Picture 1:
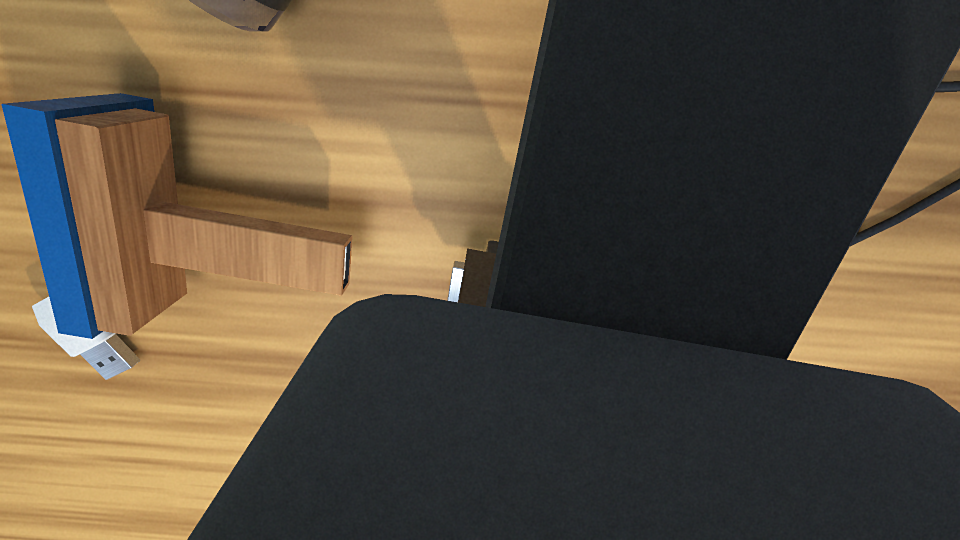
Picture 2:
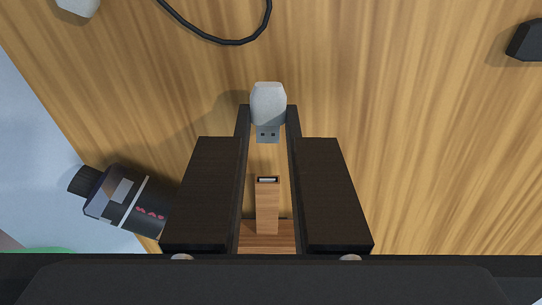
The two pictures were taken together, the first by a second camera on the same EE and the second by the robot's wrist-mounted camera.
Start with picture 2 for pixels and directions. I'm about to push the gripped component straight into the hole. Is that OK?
Yes. It's lined up and straight, so push it straight in.
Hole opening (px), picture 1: (346, 265)
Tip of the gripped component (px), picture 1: (450, 283)
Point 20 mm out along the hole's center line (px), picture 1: (421, 278)
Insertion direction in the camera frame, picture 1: [-0.98, -0.17, -0.04]
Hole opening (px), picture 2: (267, 179)
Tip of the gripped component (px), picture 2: (267, 141)
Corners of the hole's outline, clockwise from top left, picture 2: (257, 176), (277, 176), (277, 182), (256, 182)
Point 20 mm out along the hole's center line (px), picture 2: (267, 152)
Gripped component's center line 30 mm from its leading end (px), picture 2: (268, 87)
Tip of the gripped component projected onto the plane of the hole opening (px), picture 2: (267, 179)
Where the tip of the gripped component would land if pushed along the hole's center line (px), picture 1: (346, 265)
